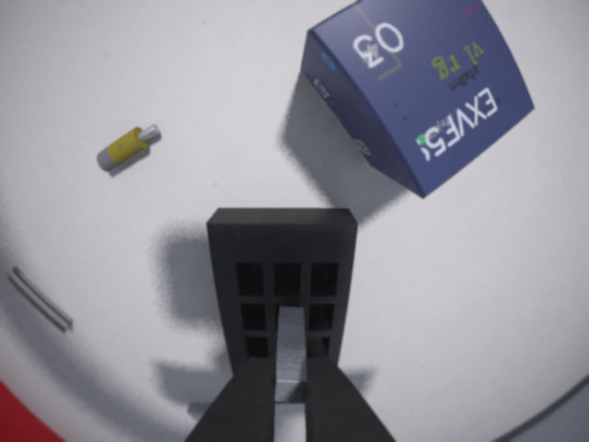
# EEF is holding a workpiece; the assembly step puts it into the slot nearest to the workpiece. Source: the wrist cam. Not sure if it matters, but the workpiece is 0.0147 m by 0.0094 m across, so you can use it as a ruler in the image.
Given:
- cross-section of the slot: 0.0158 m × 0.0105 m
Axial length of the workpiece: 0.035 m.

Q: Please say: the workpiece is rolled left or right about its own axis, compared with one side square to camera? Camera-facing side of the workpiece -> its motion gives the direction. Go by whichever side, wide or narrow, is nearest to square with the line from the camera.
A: right
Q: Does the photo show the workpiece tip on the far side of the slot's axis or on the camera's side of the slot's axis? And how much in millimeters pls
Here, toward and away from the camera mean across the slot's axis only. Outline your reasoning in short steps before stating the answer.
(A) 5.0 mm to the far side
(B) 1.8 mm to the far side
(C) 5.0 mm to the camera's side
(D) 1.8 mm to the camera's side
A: Leading end at [290, 319], slot at [287, 318]
Gap along the axis ≈ 2.5 mm
Pushed straight in, it lands at [290, 315]
Its miss has a component of 3.1 px towards the camera
Scale that way ≈ 1.74 px/mm
Offset = 3.1 / 1.74 = 1.8 mm
Answer: D
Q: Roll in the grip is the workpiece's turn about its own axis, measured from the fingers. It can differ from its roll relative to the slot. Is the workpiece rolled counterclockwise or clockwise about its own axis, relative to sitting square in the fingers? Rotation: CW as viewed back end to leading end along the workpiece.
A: clockwise
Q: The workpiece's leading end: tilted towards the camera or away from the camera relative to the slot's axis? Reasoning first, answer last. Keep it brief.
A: Leading end at [290, 319]
30 mm back along its center line: [289, 380]
If it were straight, that would be at [290, 376]
The difference has a component of 3.4 px away from the camera
At about 1.66 px/mm, that's 3.4 / 1.66 = 2.0 mm
Its back end leans asin(2.0 / 30) = 4° that way, so its leading end points towards the camera
Answer: towards
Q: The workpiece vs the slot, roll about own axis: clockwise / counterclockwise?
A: clockwise
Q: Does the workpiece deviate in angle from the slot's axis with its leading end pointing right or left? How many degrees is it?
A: 0°
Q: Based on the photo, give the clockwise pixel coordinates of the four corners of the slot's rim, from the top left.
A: [274, 304], [300, 304], [299, 331], [275, 331]
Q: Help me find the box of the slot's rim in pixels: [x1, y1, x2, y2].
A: [274, 304, 300, 331]
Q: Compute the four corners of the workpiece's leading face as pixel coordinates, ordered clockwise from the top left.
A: [280, 305], [303, 307], [299, 331], [277, 329]
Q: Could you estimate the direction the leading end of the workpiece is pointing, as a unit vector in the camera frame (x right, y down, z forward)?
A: [-0.01, -0.42, 0.91]
